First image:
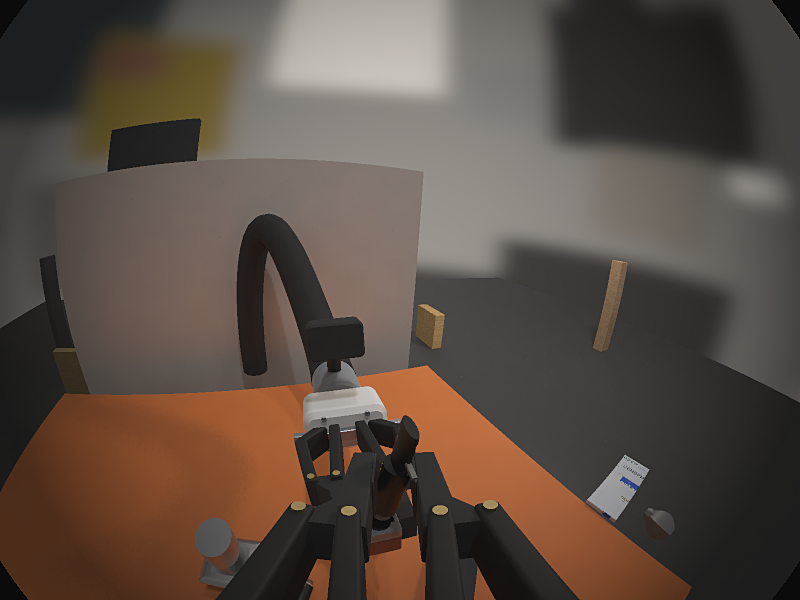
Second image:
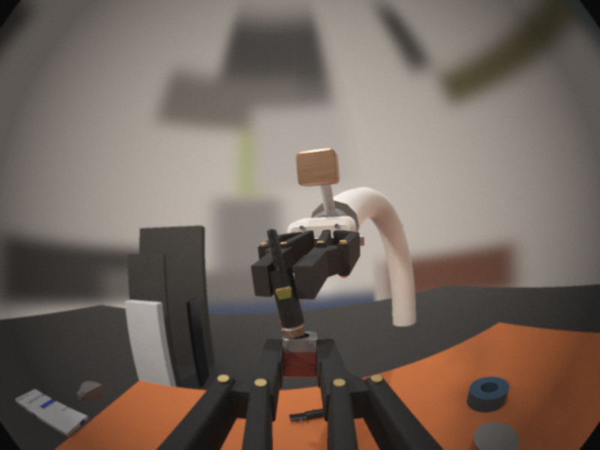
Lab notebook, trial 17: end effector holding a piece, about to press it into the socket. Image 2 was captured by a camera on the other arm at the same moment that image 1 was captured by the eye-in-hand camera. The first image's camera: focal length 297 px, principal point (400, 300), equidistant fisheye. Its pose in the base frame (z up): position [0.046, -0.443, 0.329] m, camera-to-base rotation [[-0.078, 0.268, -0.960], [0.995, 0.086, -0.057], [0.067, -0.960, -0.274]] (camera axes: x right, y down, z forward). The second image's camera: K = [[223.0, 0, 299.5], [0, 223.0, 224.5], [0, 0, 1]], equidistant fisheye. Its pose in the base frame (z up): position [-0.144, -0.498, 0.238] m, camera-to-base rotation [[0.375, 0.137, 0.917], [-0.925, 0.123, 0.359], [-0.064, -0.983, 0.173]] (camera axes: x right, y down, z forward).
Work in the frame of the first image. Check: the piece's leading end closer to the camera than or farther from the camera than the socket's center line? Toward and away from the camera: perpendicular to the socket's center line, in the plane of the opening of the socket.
farther
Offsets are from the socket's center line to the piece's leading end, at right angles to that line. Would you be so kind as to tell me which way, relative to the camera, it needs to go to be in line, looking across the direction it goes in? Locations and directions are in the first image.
Toward the camera
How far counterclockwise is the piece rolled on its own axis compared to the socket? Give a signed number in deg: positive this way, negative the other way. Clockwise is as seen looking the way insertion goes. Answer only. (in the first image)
-1.7
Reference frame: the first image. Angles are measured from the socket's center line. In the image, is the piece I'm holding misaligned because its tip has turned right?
No
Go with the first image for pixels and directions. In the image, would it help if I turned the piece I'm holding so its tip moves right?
Yes
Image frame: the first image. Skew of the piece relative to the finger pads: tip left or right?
left
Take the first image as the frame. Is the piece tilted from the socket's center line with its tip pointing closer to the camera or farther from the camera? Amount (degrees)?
closer, 2.1°
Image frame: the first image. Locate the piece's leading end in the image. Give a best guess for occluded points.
(381, 512)
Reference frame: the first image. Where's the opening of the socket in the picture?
(379, 521)
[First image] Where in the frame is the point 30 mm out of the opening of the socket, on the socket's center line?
(376, 486)
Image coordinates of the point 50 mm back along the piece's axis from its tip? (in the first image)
(406, 440)
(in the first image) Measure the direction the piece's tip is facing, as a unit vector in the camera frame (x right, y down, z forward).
[-0.22, 0.95, 0.23]
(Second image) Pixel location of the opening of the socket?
(300, 335)
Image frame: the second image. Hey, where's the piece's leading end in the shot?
(296, 334)
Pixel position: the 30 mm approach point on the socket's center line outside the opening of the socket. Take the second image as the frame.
(300, 282)
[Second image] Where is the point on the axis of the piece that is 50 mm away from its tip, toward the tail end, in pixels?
(274, 244)
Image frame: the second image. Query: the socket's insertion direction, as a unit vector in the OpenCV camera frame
[0.00, 0.98, -0.17]
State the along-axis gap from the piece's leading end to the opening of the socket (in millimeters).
1.6 mm
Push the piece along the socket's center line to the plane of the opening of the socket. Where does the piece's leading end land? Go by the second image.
(296, 337)
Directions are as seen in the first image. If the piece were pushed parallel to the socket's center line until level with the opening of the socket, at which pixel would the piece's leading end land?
(381, 514)
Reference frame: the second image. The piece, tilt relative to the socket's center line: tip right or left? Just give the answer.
right
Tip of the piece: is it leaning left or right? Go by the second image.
Right.
